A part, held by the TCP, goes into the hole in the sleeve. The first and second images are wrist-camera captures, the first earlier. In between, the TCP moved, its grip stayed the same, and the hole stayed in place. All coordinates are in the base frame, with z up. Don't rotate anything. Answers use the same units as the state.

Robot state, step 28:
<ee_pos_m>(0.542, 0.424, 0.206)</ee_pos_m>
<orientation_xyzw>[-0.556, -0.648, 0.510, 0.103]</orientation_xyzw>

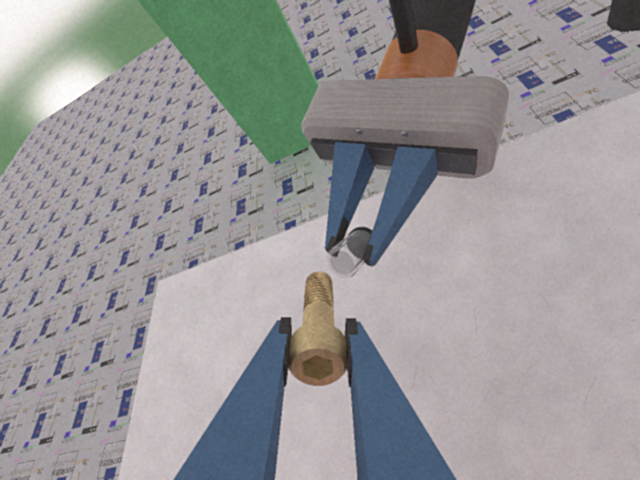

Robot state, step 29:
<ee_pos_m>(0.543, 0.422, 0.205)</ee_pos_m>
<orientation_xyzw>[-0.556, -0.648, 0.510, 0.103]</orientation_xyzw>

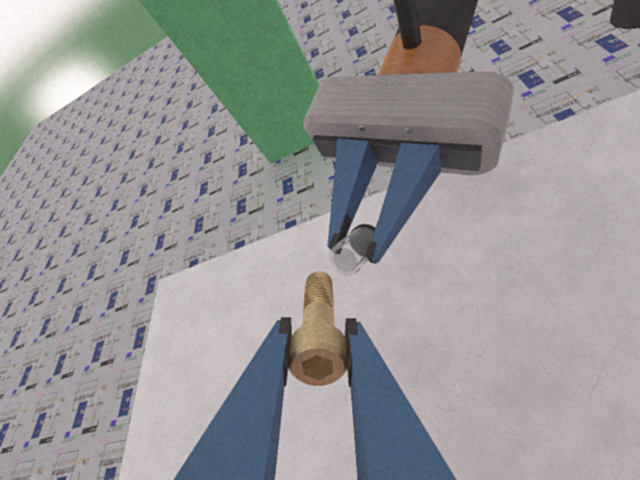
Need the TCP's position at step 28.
(0.542, 0.424, 0.206)
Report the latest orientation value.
[-0.556, -0.648, 0.510, 0.103]
